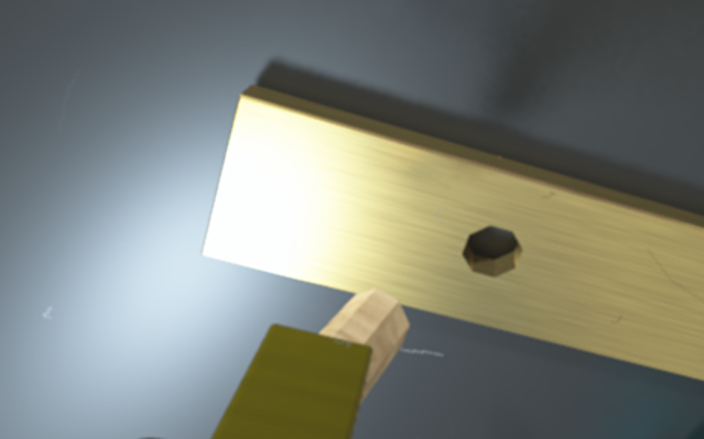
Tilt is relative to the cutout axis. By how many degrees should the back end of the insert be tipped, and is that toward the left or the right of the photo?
20°, toward the right.
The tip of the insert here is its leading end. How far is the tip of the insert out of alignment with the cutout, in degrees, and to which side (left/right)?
20 degrees, right
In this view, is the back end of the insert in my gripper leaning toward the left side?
Yes
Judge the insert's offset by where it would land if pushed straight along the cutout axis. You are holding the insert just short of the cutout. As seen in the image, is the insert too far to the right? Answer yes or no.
No
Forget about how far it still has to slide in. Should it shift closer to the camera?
No
